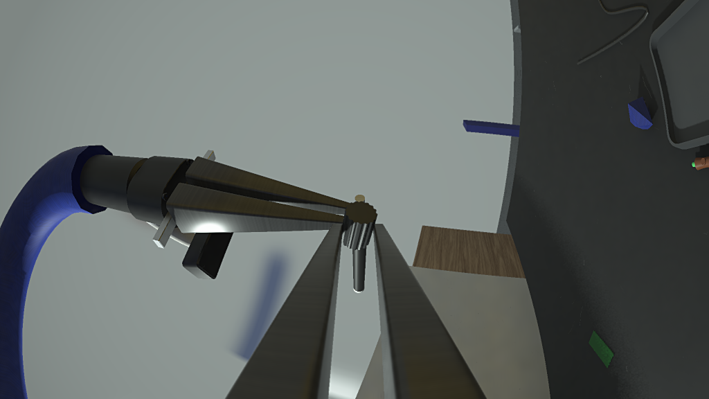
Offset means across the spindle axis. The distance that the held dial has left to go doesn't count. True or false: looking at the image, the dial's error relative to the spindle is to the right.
False
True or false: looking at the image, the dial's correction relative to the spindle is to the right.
True
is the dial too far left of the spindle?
yes
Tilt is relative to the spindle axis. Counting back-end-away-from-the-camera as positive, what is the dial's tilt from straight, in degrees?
5.5 degrees
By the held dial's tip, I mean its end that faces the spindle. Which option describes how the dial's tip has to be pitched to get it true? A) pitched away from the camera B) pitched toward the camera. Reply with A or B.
A
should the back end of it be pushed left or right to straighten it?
left
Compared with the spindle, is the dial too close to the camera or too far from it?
Too close
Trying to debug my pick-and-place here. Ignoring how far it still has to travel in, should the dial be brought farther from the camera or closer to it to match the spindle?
Farther
